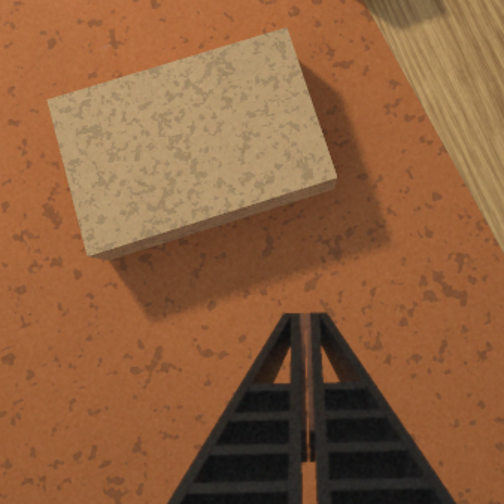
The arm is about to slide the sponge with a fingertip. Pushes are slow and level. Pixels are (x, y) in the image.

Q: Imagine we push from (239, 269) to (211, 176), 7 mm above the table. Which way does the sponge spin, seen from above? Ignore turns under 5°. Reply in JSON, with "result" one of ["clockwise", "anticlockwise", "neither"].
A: {"result": "neither"}
